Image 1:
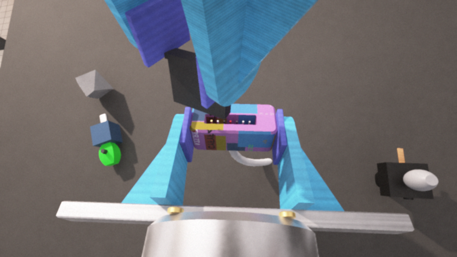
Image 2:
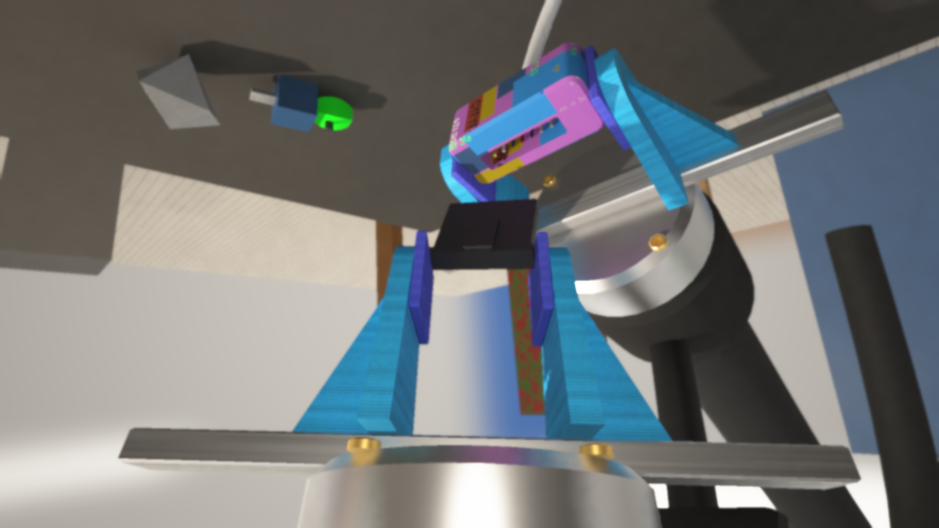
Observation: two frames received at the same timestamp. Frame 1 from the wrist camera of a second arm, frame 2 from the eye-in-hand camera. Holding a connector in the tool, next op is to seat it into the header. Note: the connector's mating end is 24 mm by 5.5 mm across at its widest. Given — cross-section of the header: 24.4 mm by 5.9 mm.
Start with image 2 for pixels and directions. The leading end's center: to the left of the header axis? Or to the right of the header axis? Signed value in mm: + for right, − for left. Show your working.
Leading end at (493, 208), header at (522, 145)
Gap along the axis ≈ 13.5 mm
Pushed straight in, it lands at (496, 174)
Its miss has a component of 22.9 px left
Scale that way ≈ 3.6 px/mm
Offset = 22.9 / 3.6 = 6.4 mm
Final answer: -6.4
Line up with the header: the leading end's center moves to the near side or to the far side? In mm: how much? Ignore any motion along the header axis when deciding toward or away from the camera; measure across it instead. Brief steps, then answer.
Image 2: leading end at (493, 208), header at (522, 145)
Image 1: leading end at (201, 107), header at (230, 119)
Let g be the gap along the axis, d the offset away from image 2's camera, and s the offset to the right in image 2
s ≈ -6.3 mm
In image 2 it looks 16.9 mm out along the axis: 0.64 g + 0.77 d + 0.03 s = 16.9
In image 1 it looks 4.8 mm out along the axis: 0.63 g - 0.61 d - 0.49 s = 4.8
Solving: g = 13.4 mm, d = 11.0 mm
Final answer: 11.0 mm to the near side
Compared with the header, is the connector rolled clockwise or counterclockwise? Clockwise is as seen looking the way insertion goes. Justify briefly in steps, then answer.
Across its leading end, its midline runs from (451, 210) to (538, 206)
Matched to the header, that would run from (459, 225) to (531, 190)
So it's rolled about 25° clockwise
Final answer: Clockwise
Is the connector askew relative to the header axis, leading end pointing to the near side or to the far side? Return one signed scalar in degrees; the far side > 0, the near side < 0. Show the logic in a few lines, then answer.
If it were straight, the connector would be seen about 47° from end-on
It's seen about 37° from end-on
Its back end leans 47 - 37 = 10° to the near side, so its leading end points to the far side
Final answer: 10
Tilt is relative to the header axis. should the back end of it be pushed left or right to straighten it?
right
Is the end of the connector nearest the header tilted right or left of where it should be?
right
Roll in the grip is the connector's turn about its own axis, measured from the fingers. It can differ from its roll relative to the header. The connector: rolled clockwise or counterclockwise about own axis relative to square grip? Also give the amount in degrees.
11° counterclockwise
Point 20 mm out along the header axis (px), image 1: (230, 87)
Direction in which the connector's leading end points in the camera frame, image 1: [-0.04, 0.75, 0.66]
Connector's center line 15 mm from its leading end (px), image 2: (484, 244)
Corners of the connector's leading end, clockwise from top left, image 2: (449, 202), (537, 197), (539, 214), (453, 218)
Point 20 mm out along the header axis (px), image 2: (519, 199)
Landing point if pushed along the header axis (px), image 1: (204, 126)
